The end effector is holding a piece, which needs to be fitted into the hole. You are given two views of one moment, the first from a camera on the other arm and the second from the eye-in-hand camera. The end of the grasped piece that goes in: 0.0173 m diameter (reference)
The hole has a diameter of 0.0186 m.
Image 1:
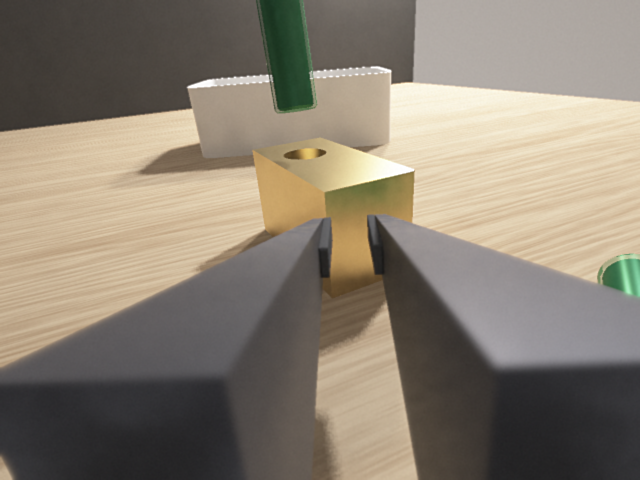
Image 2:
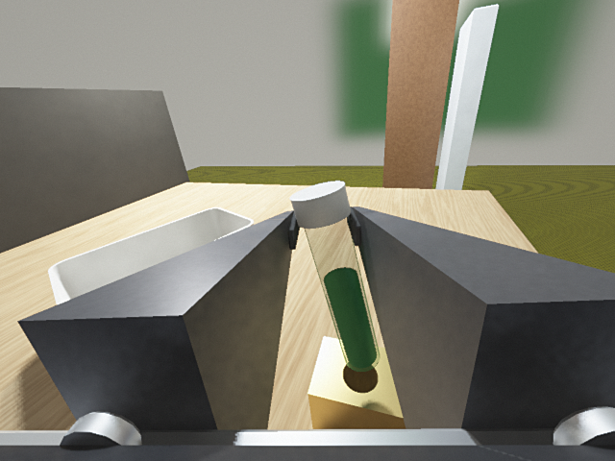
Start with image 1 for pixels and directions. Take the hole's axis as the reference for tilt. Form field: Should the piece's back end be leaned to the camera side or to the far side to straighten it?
The back end should be leaned 12° to the camera side.
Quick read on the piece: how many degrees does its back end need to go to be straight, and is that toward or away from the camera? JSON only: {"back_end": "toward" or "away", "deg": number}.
{"back_end": "toward", "deg": 12}
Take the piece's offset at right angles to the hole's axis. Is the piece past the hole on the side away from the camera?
No
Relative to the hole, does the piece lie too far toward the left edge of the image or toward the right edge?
It lies too far toward the left edge.
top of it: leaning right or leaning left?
left
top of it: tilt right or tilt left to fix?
right
